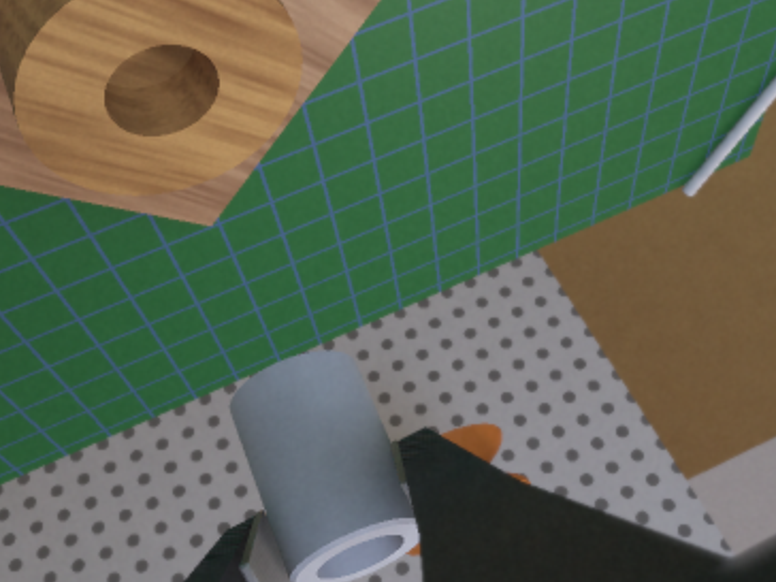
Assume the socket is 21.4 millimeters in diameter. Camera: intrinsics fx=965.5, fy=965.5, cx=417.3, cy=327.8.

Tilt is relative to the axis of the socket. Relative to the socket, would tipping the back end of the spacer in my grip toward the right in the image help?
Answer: Yes
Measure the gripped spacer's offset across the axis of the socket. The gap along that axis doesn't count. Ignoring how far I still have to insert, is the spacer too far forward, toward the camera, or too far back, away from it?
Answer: It's too far forward.
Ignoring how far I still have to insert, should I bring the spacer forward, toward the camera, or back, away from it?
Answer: I should bring it back.
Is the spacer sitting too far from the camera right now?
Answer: No
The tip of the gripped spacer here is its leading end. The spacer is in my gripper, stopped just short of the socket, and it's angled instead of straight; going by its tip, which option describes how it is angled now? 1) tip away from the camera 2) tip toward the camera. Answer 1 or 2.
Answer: 2
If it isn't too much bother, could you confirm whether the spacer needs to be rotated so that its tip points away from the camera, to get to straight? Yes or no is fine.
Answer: Yes
